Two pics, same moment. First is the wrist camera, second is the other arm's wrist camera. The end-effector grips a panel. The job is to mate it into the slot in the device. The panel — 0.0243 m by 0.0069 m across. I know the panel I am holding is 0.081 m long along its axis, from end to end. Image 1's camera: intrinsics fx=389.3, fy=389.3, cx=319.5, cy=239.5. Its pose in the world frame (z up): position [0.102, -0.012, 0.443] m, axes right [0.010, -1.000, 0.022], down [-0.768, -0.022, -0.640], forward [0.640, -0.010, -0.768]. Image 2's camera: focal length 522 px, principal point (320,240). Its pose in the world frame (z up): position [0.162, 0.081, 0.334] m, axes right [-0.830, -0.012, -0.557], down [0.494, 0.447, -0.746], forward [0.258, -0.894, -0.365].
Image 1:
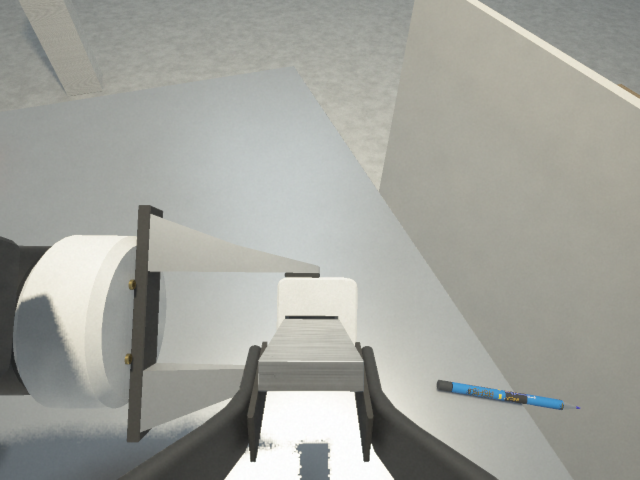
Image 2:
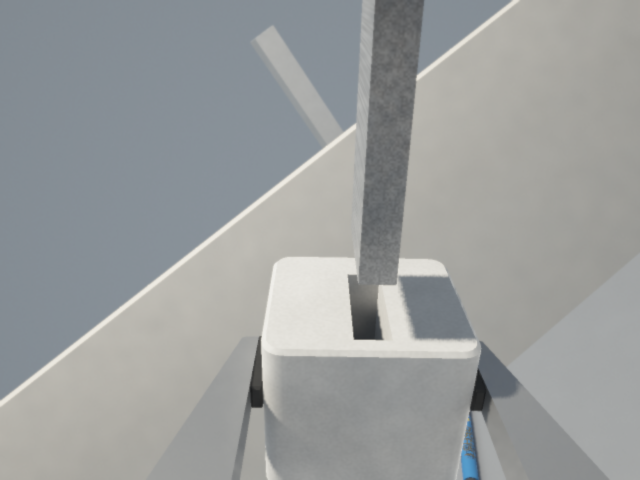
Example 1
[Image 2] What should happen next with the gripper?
It's lined up and straight, so guide it straight in.
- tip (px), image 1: (311,327)
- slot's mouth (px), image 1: (311,323)
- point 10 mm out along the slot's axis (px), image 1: (311,326)
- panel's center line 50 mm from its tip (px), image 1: (311,349)
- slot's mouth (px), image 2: (367,304)
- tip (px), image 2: (371,254)
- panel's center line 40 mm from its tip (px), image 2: (386,42)
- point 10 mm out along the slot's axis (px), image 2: (370,262)
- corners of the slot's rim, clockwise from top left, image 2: (347,274), (379,274), (393,340), (353,339)
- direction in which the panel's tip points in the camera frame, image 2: [-0.02, 0.90, 0.44]
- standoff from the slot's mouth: 11.8 mm
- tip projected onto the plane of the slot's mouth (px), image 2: (367,304)
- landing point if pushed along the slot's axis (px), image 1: (311,323)
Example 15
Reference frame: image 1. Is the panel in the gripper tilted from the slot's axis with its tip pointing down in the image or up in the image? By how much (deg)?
0.0 deg
